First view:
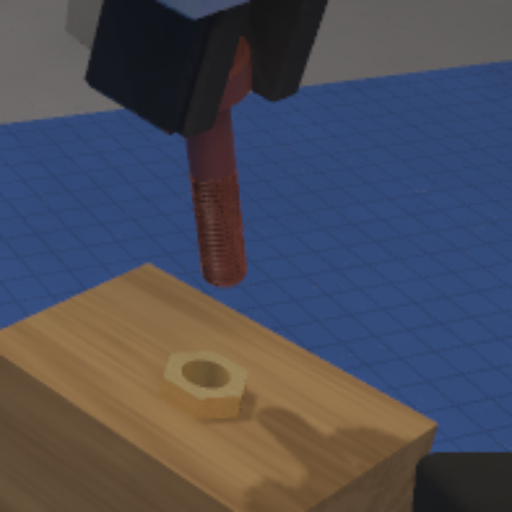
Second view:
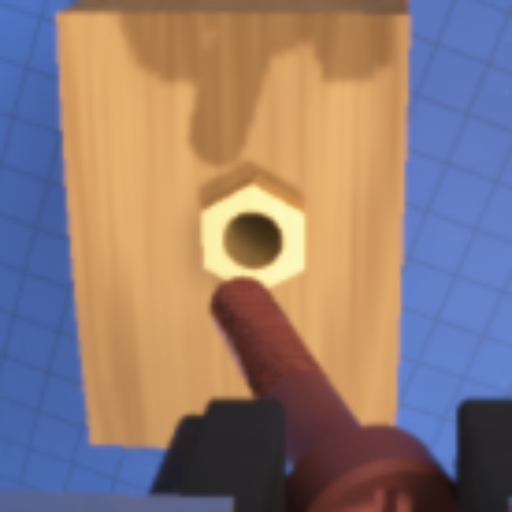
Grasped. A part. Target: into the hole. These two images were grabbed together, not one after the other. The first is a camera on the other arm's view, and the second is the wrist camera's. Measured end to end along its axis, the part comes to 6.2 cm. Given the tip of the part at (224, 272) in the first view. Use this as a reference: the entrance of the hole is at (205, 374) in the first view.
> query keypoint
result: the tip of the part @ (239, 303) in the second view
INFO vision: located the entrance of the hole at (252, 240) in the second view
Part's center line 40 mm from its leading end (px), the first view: (209, 137)
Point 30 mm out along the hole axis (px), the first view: (226, 263)
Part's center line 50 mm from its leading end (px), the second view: (347, 479)
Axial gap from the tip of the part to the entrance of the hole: 28.2 mm
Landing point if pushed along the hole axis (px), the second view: (257, 238)
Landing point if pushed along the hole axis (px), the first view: (204, 376)
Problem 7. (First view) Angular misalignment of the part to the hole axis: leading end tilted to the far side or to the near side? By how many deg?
Far side, 17.2°
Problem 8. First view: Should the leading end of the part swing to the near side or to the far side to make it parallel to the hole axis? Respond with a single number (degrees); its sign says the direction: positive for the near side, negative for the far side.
17.2
